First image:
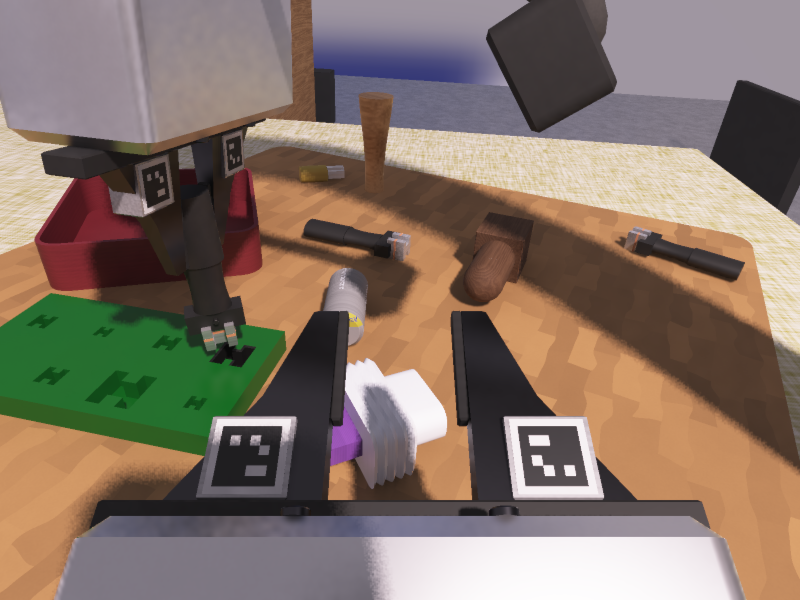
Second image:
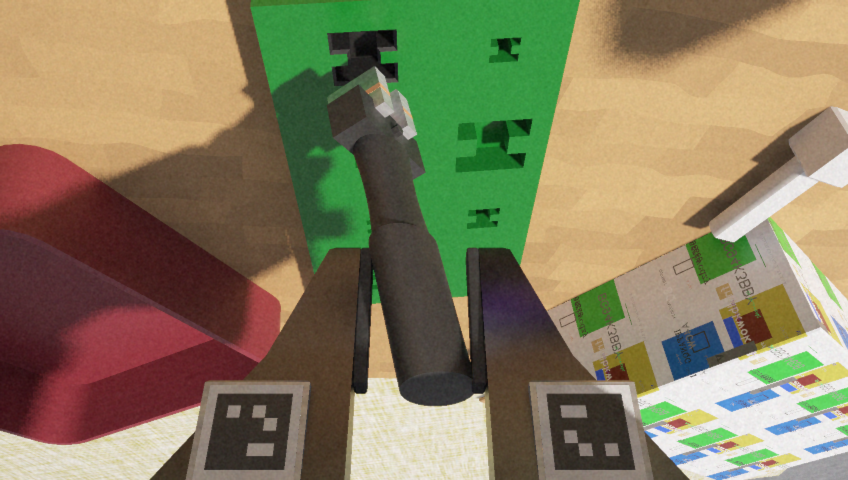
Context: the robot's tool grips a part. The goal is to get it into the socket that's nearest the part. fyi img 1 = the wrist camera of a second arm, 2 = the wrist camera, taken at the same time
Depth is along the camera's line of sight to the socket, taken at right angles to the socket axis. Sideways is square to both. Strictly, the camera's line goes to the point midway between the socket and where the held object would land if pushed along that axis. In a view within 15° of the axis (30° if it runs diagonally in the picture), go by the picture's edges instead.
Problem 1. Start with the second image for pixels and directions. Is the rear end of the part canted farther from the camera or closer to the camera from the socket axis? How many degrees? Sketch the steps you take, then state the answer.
If it were straight, the part would be seen about 43° from end-on
It's seen about 44° from end-on
Its rear end leans 44 - 43 = 1° farther from the camera, so its tip points closer to the camera
=> farther, 1°

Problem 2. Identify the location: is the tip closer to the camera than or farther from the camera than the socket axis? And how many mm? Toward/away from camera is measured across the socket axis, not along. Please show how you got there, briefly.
The second image: tip at (367, 96), socket at (364, 58)
The first image: tip at (221, 338), socket at (233, 354)
Let g be the gap along the axis, d the offset away from the second image's camera, and s the offset to the right in the second image
s ≈ 0.1 mm
In the second image it looks 8.5 mm out along the axis: 0.64 g + 0.77 d = 8.5
In the first image it looks -3.9 mm across the axis (right is positive): -0.85 d - 0.53 s = -3.9
Solving: g = 7.8 mm, d = 4.5 mm
=> farther, 4.5 mm

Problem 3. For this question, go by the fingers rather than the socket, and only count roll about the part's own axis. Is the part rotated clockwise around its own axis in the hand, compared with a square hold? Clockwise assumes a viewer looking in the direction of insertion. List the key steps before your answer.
Across its tip, its midline runs from (345, 110) to (389, 82)
Square in the fingers, that would run from (340, 100) to (394, 92)
So it's rolled about 31° counterclockwise
=> no

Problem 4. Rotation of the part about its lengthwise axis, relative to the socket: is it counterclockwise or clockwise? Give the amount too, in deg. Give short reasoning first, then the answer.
Across its tip, its midline runs from (345, 110) to (389, 82)
Matched to the socket, that would run from (340, 100) to (394, 92)
So it's rolled about 32° counterclockwise
=> counterclockwise, 32°
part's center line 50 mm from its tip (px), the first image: (196, 245)
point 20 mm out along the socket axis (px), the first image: (227, 317)
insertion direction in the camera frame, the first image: [-0.05, 0.85, 0.53]
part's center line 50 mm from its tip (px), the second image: (411, 277)
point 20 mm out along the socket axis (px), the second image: (368, 120)
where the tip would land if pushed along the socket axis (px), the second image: (365, 73)
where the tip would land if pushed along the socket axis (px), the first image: (223, 352)
